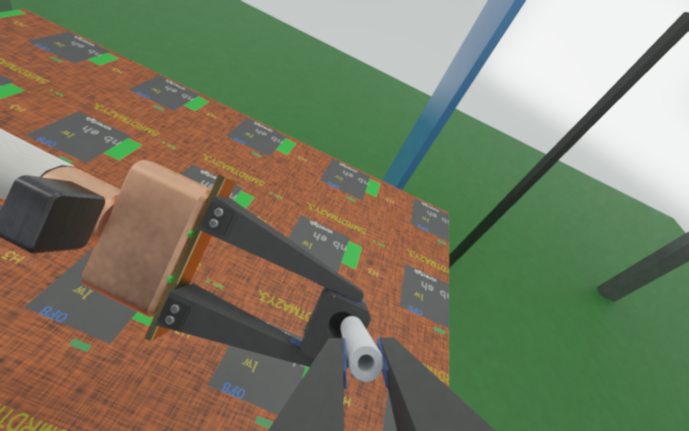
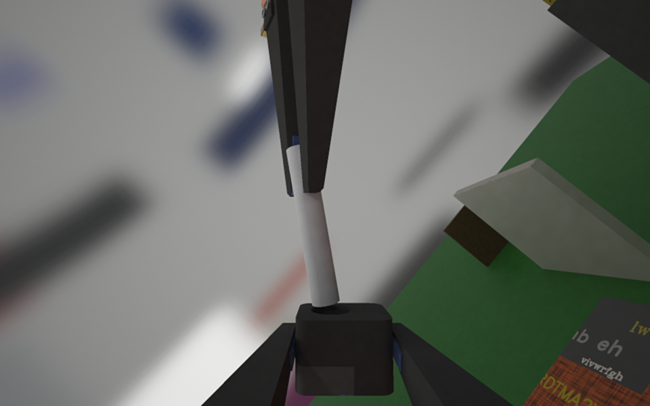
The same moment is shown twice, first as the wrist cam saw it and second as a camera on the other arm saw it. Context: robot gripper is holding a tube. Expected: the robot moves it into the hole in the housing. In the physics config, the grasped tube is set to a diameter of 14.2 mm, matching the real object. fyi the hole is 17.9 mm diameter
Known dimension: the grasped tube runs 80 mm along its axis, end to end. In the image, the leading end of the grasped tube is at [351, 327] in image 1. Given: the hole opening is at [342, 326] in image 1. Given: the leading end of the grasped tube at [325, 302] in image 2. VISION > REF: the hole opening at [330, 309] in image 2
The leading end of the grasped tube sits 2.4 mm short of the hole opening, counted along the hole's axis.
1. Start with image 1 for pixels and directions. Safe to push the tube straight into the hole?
Not yet. Swing the tube's rear end 2° left and 10° farther from the camera, pivoting on its tip. Shift the tube 6.1 mm left. Then guide it straight in.
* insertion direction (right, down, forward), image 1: [-0.03, -0.02, 1.00]
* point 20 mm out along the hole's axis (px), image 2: [330, 267]
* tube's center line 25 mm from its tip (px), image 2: [317, 253]
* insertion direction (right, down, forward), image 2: [0.00, 0.99, -0.11]
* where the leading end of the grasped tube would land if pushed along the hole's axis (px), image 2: [325, 307]
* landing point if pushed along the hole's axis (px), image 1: [351, 326]

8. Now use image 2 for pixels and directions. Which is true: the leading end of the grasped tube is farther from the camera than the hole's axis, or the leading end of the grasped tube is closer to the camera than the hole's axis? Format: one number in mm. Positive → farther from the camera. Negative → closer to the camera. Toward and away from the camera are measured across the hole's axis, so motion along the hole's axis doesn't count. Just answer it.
5.6

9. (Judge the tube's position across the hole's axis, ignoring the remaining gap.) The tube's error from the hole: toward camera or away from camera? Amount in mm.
Away from camera, 5.6 mm.

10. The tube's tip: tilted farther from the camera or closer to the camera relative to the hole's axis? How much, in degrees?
3° farther

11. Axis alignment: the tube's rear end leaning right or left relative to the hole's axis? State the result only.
left
